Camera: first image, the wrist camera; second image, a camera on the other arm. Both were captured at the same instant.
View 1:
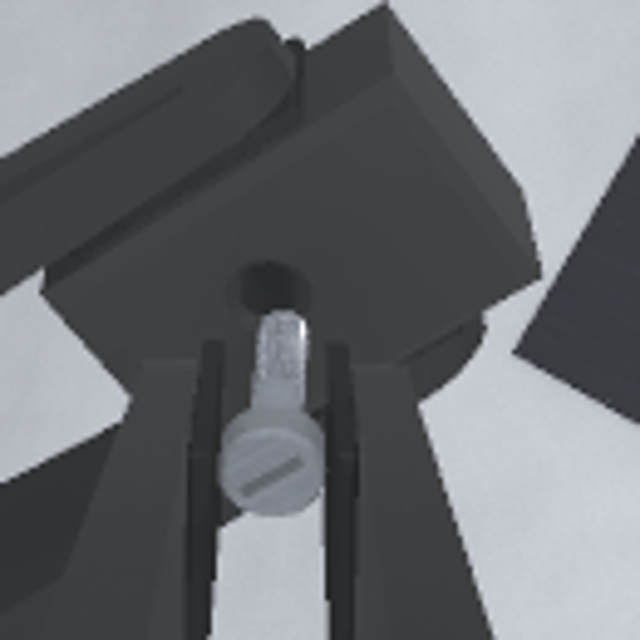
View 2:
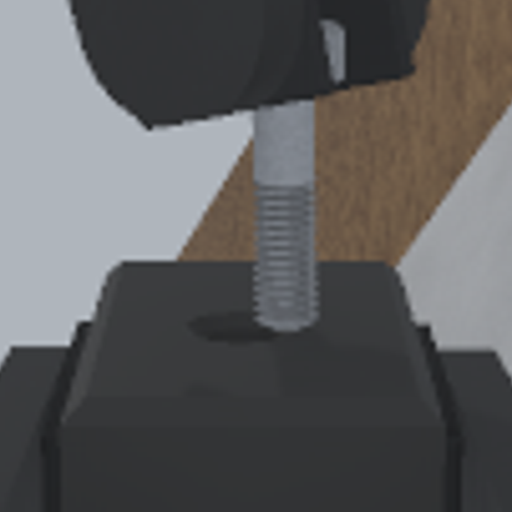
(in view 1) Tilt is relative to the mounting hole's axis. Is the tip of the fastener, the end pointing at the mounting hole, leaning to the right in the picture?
Yes
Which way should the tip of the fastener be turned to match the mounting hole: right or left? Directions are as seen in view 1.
Left
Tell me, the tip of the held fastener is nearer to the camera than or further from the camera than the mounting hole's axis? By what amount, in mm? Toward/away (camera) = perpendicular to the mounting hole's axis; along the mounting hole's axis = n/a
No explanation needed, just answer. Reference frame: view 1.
3 mm further
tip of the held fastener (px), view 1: (283, 331)
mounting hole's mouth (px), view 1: (268, 296)
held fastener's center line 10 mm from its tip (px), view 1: (277, 402)
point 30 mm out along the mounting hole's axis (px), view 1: (261, 540)
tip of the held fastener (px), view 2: (286, 320)
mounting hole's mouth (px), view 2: (239, 327)
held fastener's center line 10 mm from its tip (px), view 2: (284, 168)
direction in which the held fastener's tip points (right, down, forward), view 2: [0.01, 0.98, 0.21]
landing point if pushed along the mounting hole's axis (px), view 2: (286, 330)
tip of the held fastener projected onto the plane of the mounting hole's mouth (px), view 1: (283, 326)
